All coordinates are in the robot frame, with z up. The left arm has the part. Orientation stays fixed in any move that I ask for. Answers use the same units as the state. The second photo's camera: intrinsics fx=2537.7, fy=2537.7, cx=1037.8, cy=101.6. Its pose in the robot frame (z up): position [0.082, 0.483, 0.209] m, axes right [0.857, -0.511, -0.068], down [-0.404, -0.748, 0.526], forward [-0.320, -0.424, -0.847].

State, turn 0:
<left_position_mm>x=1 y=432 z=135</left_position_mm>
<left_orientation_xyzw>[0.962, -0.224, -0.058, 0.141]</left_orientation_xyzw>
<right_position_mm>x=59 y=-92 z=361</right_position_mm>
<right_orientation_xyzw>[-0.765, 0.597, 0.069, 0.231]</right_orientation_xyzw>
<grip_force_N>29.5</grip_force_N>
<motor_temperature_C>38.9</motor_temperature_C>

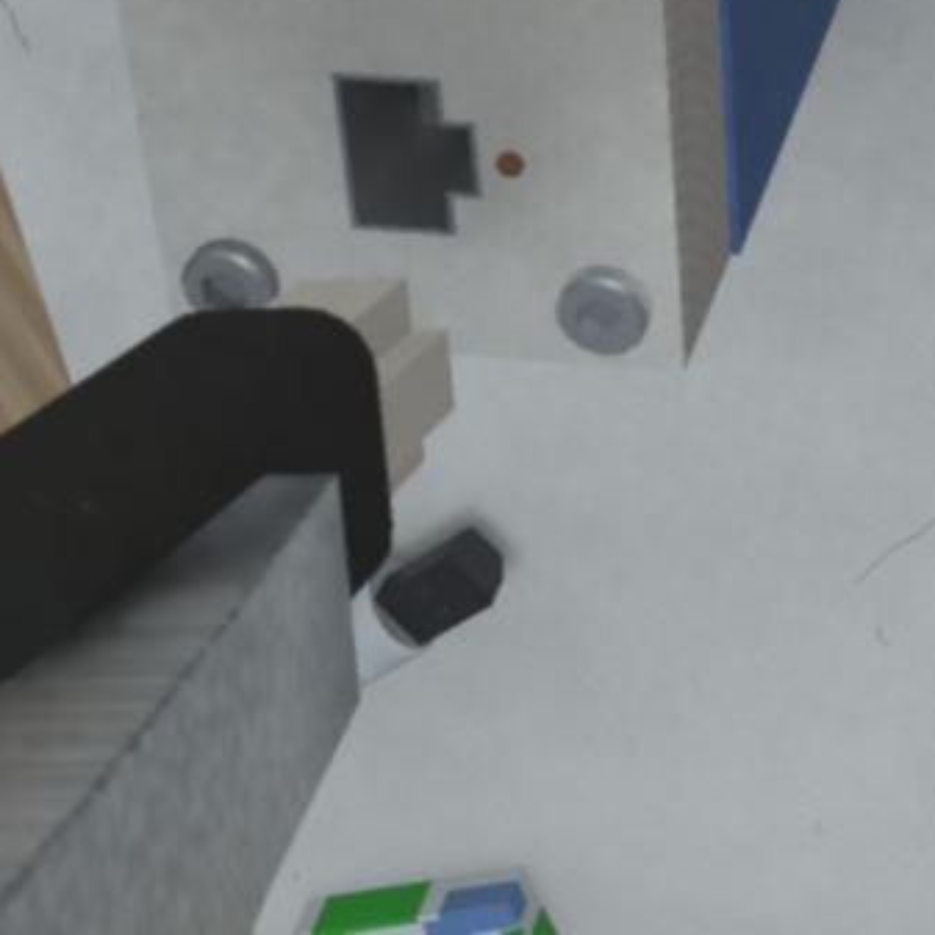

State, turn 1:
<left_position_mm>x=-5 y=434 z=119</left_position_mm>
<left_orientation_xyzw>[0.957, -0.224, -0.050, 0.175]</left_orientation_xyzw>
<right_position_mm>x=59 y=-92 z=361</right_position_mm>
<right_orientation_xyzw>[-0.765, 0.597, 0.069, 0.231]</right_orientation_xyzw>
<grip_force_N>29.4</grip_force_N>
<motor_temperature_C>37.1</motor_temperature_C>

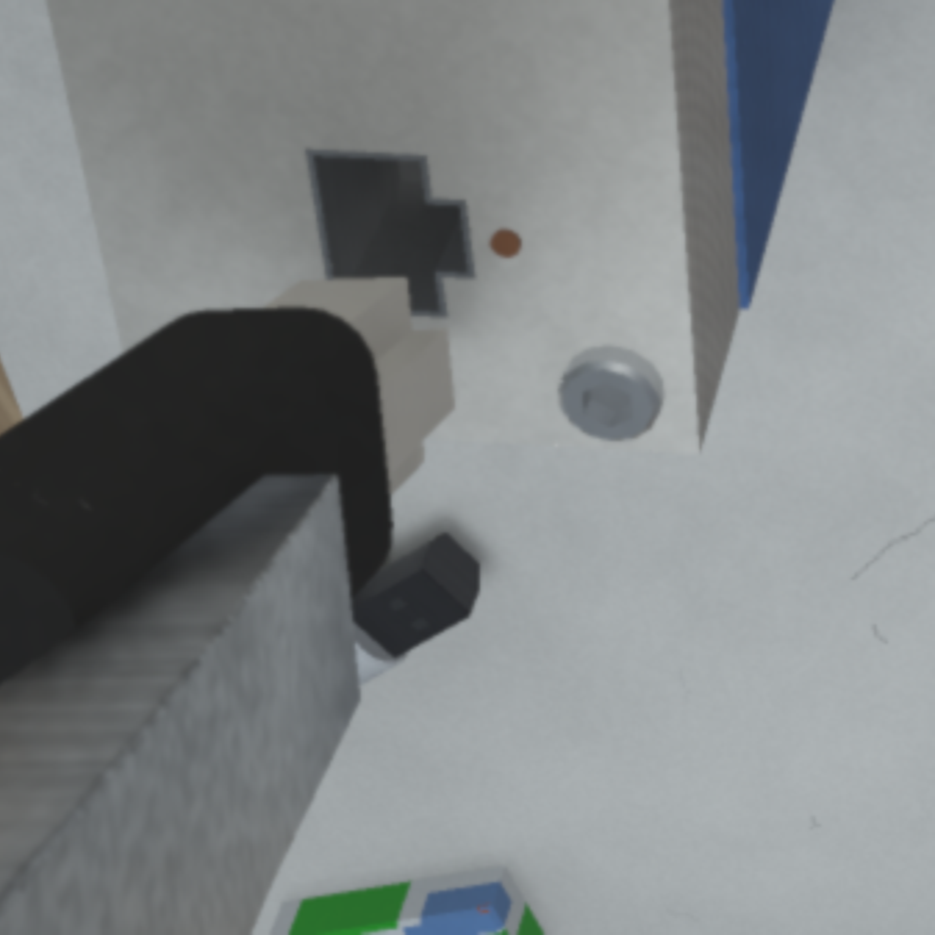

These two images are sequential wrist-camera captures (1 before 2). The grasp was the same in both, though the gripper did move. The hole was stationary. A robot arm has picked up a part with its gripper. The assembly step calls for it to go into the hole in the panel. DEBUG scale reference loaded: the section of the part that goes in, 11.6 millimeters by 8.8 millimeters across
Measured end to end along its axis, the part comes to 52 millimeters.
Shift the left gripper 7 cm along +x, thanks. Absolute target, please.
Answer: x=65 y=434 z=119

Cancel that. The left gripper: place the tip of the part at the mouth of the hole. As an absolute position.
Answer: x=-7 y=436 z=107
